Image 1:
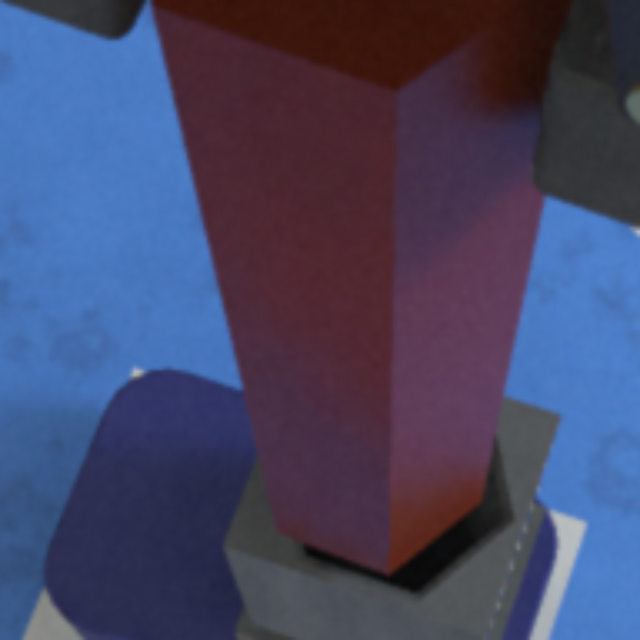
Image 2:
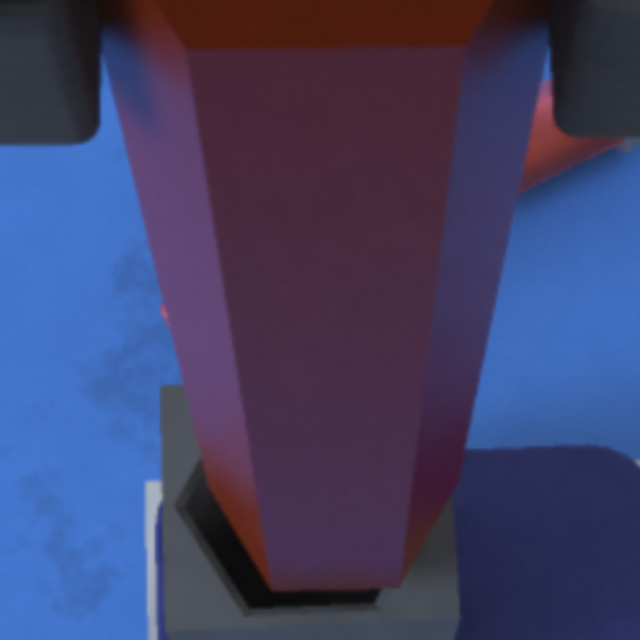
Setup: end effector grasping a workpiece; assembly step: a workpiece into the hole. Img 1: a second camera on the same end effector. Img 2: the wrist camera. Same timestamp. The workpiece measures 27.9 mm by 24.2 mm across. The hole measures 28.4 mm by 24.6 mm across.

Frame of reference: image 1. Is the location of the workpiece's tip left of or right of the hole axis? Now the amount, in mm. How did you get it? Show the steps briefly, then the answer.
Lower end at (370, 460), hole at (394, 479)
Gap along the axis ≈ 5.6 mm
Pushed straight in, it lands at (370, 472)
Its miss has a component of 24.0 px left
Scale that way ≈ 8.27 px/mm
Offset = 24.0 / 8.27 = 2.9 mm
Answer: Left, 2.9 mm

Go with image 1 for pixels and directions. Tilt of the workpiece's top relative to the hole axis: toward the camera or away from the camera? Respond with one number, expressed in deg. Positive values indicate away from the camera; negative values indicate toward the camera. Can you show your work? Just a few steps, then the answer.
If it were straight, the workpiece would be seen about 16° from end-on
It's seen about 16° from end-on
Its top leans 16 - 16 = 0°
Answer: 0

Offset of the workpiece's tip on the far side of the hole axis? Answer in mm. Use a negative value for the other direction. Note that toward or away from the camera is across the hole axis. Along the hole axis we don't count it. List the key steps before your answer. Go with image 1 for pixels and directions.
Image 1: lower end at (370, 460), hole at (394, 479)
Image 2: lower end at (333, 483), hole at (307, 499)
Let g be the gap along the axis, d the offset away from image 1's camera, and s the offset to the right in image 1
s ≈ -2.9 mm
In image 1 it looks 2.2 mm out along the axis: 0.26 g + 0.97 d + 0.02 s = 2.2
In image 2 it looks 1.6 mm out along the axis: 0.27 g - 0.92 d - 0.3 s = 1.6
Solving: g = 5.6 mm, d = 0.8 mm
Answer: 0.8
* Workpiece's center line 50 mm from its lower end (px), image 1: (366, 312)
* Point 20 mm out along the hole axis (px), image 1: (395, 432)
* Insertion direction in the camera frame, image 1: [-0.02, 0.26, 0.97]
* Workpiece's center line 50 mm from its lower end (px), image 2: (330, 324)
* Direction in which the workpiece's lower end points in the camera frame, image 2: [-0.02, 0.26, 0.97]
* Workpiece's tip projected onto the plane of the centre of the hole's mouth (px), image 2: (333, 497)
